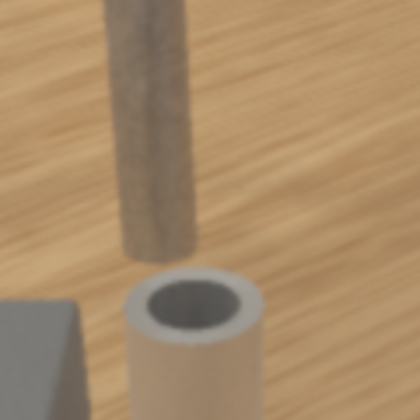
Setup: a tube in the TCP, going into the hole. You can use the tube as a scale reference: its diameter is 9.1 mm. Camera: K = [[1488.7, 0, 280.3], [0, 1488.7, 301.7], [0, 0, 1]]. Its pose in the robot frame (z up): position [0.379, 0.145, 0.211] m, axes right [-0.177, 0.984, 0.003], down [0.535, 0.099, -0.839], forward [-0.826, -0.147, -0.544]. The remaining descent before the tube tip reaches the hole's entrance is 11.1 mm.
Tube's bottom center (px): (160, 246)
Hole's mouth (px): (193, 304)
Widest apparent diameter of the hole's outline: 94 px
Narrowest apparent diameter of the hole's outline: 51 px
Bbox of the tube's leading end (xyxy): [122, 229, 197, 264]
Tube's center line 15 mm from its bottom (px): (152, 130)
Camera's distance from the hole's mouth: 18.9 cm
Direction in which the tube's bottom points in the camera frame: [0.02, 0.87, 0.49]
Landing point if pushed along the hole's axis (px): (163, 323)
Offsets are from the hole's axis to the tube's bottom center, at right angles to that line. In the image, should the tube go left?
No
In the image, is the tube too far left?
Yes
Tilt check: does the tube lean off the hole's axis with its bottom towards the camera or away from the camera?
Towards
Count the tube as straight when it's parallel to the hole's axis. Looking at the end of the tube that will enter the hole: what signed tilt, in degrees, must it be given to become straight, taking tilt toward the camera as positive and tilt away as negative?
-4°
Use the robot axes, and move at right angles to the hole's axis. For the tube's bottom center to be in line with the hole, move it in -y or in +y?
+y
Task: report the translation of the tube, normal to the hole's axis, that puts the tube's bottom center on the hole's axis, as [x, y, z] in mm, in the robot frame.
[-5.0, 2.7, 0.0]
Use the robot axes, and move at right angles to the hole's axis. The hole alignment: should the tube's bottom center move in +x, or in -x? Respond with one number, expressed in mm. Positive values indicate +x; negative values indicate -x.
-5.0
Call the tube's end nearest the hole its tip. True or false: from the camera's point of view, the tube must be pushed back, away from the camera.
True
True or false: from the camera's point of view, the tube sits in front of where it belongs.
True
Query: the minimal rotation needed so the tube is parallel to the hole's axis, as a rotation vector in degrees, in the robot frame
[-2, 3, 0]
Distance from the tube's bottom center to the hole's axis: 5.7 mm
